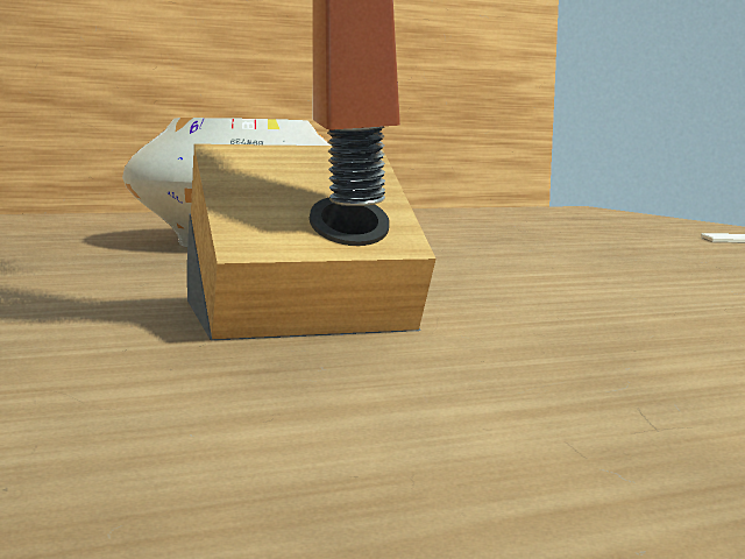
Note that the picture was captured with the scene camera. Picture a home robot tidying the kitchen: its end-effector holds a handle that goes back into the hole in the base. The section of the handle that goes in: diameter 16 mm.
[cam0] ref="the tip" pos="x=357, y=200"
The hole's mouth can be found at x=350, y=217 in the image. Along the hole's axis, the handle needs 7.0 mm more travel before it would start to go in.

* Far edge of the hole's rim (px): x=352, y=202
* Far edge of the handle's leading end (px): x=360, y=194
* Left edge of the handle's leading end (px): x=331, y=200
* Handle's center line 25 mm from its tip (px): x=355, y=110
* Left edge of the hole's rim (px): x=321, y=213
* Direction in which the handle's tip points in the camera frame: [0.02, 0.95, 0.31]
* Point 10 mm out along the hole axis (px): x=354, y=188
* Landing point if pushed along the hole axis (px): x=354, y=220
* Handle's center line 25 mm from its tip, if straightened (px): x=371, y=120
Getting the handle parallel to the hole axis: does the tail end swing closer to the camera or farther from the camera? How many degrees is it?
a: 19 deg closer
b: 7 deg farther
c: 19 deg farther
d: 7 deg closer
a
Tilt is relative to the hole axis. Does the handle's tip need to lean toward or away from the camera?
It needs to lean away from the camera.
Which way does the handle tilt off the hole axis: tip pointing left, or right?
Right
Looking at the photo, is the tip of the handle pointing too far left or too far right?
It's pointing too far right.
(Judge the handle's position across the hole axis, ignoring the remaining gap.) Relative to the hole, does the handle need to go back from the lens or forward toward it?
Back from the lens, 1 mm.
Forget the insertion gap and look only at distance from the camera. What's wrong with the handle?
Too close to the camera.
